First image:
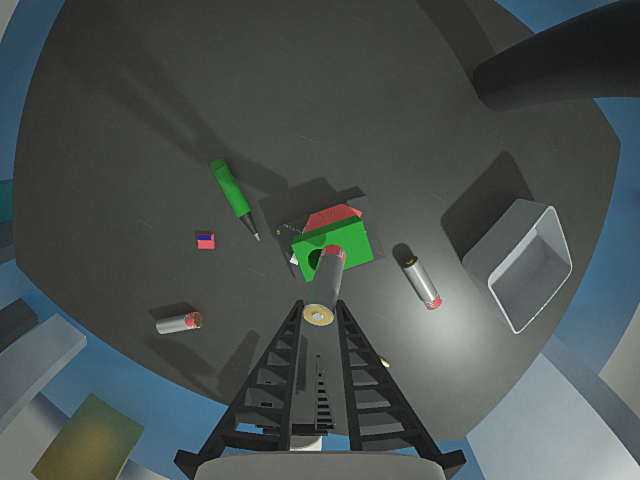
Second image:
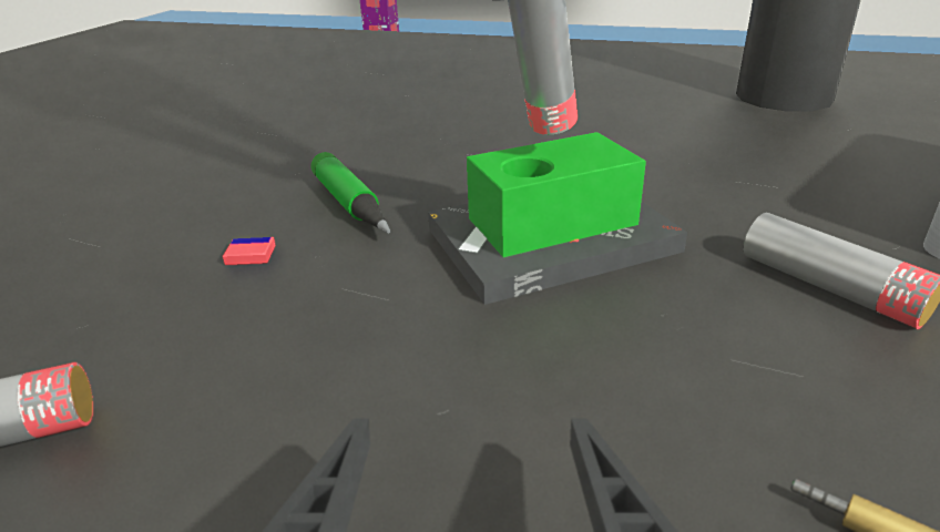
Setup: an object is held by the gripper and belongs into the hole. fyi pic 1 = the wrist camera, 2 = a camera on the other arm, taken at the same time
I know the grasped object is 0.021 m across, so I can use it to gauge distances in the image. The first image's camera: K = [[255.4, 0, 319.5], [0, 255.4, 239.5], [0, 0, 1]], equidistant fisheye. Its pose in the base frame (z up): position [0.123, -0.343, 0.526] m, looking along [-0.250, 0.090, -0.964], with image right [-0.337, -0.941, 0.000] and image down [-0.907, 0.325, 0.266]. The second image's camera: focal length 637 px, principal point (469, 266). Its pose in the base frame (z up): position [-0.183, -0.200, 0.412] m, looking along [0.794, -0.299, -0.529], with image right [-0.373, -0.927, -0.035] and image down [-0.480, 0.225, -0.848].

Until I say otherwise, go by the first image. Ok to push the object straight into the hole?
No. Swing the object's back end 11.9° to the right and 16.1° nearer to the camera, pivoting on its leading end. Move the object 13.2 mm to the left and 10.4 mm further from the camera. Then guide it straight in.

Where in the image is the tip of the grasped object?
(333, 254)

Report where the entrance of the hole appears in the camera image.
(319, 260)

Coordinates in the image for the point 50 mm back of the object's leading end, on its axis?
(323, 294)

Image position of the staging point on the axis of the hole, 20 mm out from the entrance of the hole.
(319, 268)

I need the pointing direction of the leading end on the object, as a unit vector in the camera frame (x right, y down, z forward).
[0.19, -0.52, 0.83]

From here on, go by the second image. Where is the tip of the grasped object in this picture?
(553, 120)

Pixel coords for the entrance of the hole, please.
(527, 166)

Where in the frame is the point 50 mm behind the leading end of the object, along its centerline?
(538, 12)

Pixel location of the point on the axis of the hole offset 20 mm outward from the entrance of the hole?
(527, 121)

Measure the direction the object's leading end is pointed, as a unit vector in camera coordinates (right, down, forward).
[0.21, 0.64, 0.74]

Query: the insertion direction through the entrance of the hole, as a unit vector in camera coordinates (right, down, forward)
[0.04, 0.85, 0.53]

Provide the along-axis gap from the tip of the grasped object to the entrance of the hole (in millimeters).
16.2 mm

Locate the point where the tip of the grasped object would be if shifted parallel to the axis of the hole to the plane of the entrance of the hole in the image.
(551, 155)

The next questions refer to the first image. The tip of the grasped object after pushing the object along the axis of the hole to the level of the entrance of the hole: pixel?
(332, 248)

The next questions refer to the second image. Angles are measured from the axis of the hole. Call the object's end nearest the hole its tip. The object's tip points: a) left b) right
b
